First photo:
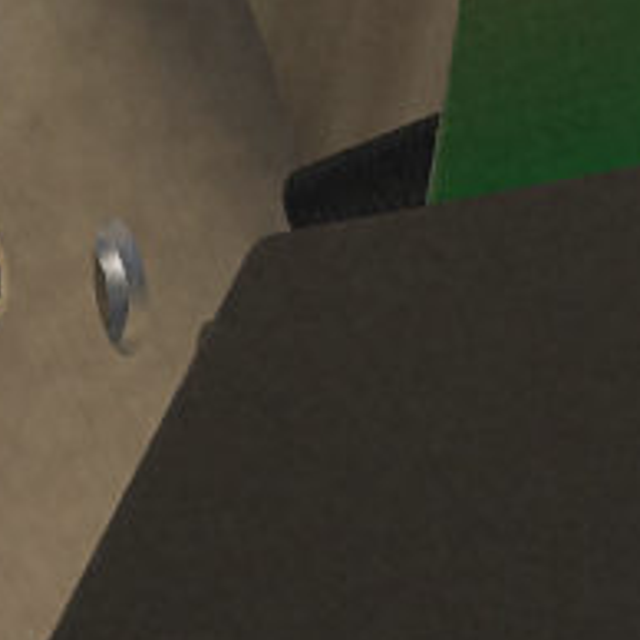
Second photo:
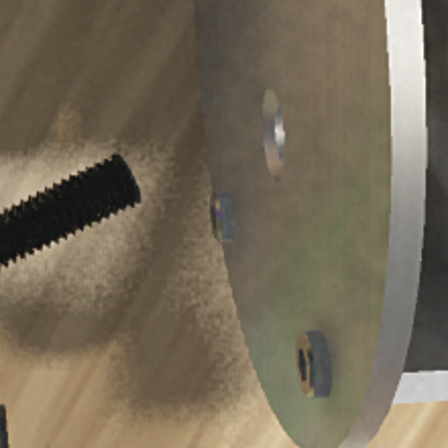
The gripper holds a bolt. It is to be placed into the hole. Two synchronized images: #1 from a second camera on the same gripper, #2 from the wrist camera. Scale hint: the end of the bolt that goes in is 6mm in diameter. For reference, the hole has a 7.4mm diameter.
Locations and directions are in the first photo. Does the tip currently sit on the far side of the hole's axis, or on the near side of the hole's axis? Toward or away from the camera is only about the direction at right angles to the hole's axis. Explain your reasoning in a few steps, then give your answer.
The first photo: tip at [309, 209], hole at [121, 287]
The second photo: tip at [129, 177], hole at [273, 134]
Let g be the gap along the axis, d the offset away from the first photo's camera, and s the offset downward in the first photo
s ≈ -2.8 mm
In the first photo it looks 13.0 mm out along the axis: 0.93 g + 0.37 d = 13.0
In the second photo it looks 3.3 mm across the axis (down is positive): -0.81 d - 0.59 s = 3.3
Solving: g = 14.8 mm, d = -2.0 mm
Final answer: near side

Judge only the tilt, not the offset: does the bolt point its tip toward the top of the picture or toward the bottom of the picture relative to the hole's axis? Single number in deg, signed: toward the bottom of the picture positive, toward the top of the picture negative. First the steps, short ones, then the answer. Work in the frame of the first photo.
Tip at [309, 209]
10 mm back along its center line: [423, 165]
If it were straight, that would be at [450, 183]
The difference has a component of 22.2 px toward the top of the picture
At about 15.1 px/mm, that's 22.2 / 15.1 = 1.5 mm
Its tail end leans asin(1.5 / 10) = 9° that way, so its tip points toward the bottom of the picture
Final answer: 9

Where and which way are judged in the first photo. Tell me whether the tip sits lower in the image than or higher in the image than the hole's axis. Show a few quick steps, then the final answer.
Tip at [309, 209], hole at [121, 287]
Gap along the axis ≈ 14.8 mm
Pushed straight in, it lands at [104, 248]
Its miss has a component of 41.3 px toward the top of the picture
Scale that way ≈ 14.64 px/mm
Offset = 41.3 / 14.64 = 2.8 mm
Final answer: higher

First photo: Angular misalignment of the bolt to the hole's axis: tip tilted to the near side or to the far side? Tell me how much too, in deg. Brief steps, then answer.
If it were straight, the bolt would be seen about 73° from end-on
It's seen about 53° from end-on
Its tail end leans 73 - 53 = 20° to the near side, so its tip points to the far side
Final answer: far side, 20°
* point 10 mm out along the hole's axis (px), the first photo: [258, 261]
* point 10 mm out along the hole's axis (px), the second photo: [174, 141]
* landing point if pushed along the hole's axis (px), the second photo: [273, 167]
